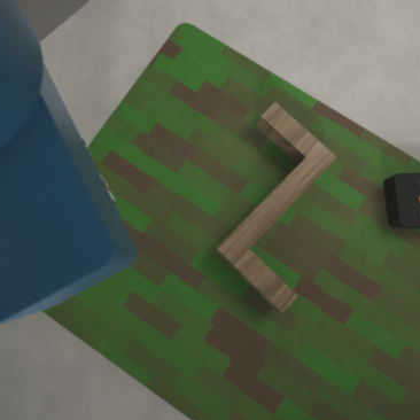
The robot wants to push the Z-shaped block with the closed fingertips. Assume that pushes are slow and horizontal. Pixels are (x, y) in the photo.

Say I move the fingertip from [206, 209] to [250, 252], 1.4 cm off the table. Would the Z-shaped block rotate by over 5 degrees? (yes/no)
yes
